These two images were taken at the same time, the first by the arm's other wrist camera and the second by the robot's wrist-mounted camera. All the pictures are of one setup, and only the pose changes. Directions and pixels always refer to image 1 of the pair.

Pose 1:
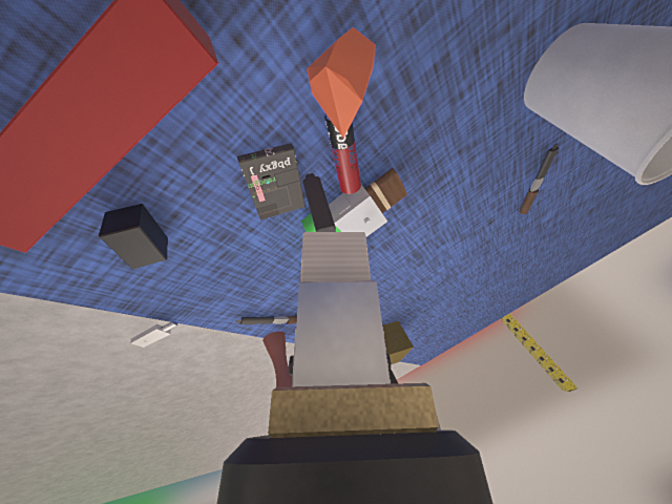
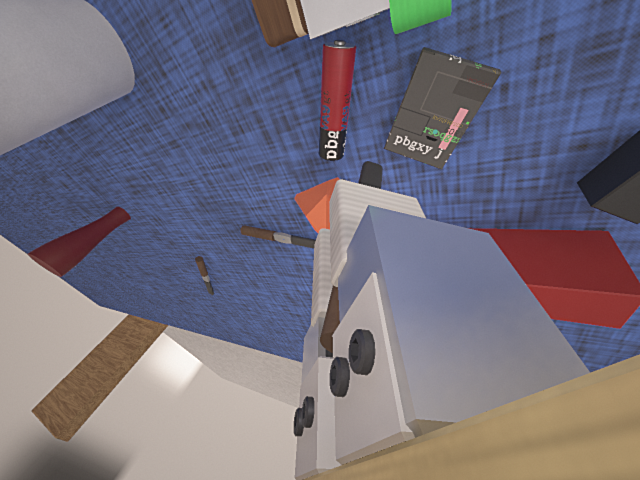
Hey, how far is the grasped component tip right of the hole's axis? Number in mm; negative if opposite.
21.8

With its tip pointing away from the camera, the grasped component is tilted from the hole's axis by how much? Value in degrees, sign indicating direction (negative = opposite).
-5.7
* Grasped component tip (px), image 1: (309, 174)
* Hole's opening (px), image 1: (266, 176)
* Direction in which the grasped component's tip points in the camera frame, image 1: [-0.25, -0.81, 0.53]

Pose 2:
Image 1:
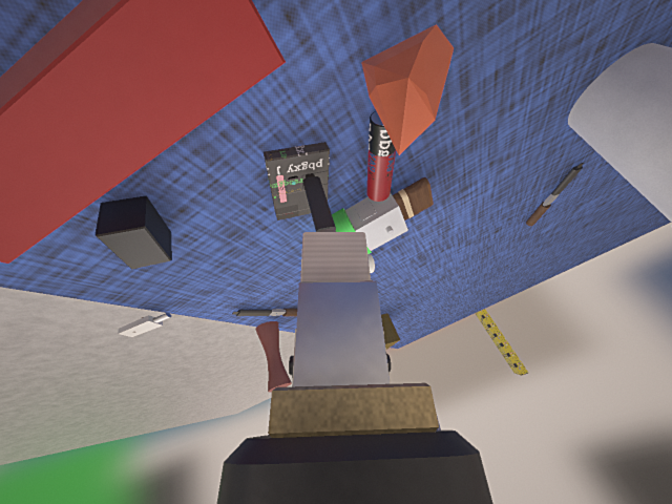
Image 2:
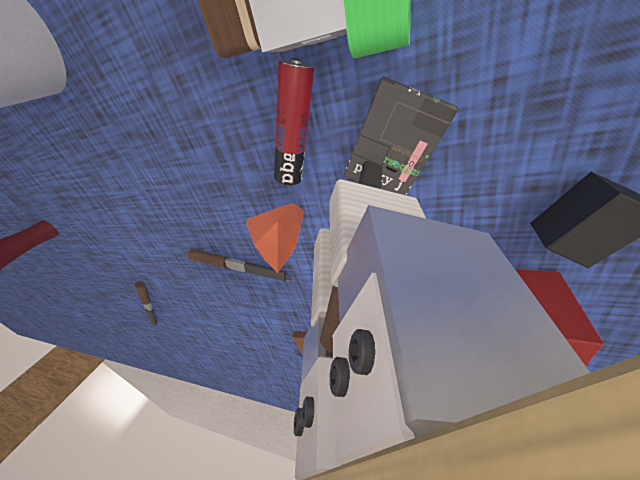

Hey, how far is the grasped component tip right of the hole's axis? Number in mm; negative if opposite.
8.4

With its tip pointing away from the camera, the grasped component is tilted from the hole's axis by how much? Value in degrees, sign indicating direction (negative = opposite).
1.4
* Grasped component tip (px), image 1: (309, 174)
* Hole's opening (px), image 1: (292, 177)
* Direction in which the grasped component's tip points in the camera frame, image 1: [-0.25, -0.81, 0.53]

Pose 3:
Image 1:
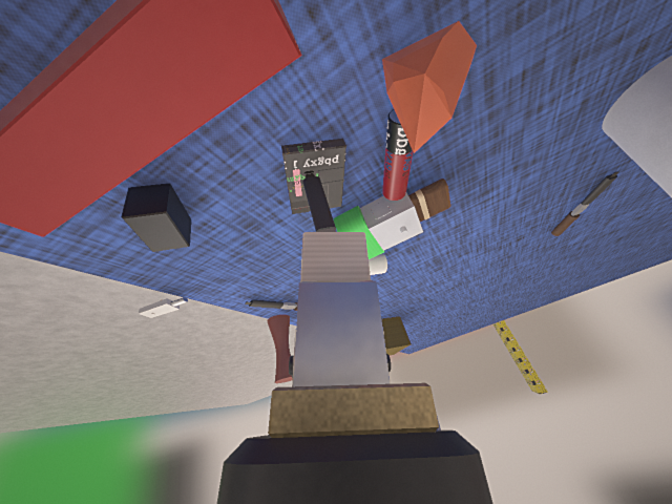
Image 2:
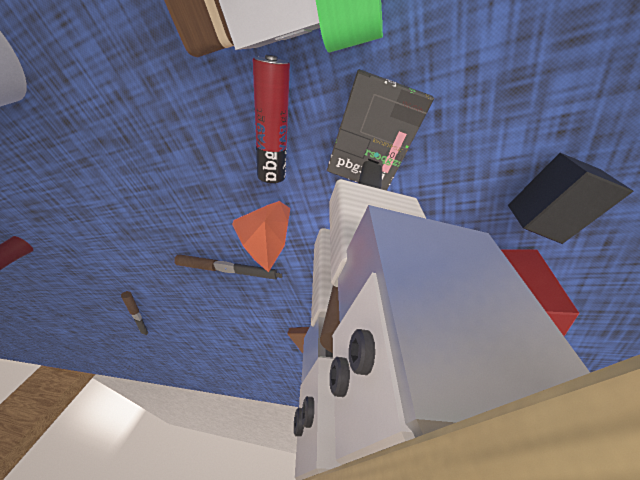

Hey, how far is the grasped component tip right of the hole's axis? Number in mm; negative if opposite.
0.0

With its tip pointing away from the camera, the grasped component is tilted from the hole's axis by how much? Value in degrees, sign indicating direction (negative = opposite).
0.0
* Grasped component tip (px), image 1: (309, 174)
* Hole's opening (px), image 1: (309, 172)
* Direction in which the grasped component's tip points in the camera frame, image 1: [-0.25, -0.81, 0.53]

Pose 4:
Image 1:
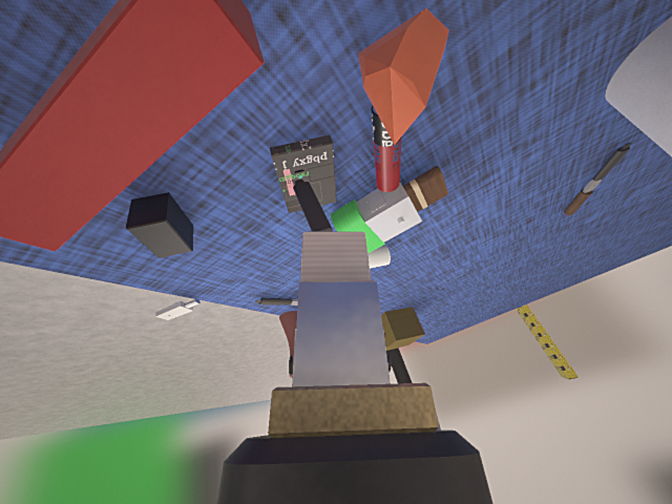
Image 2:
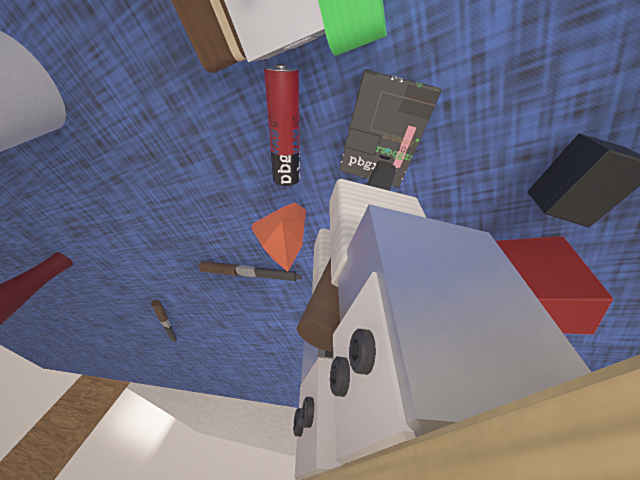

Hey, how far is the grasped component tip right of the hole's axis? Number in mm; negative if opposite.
-1.6

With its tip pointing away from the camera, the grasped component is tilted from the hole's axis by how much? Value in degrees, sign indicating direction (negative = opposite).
1.1
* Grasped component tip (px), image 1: (298, 180)
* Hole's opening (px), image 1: (299, 171)
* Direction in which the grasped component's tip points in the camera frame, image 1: [-0.36, -0.76, 0.53]
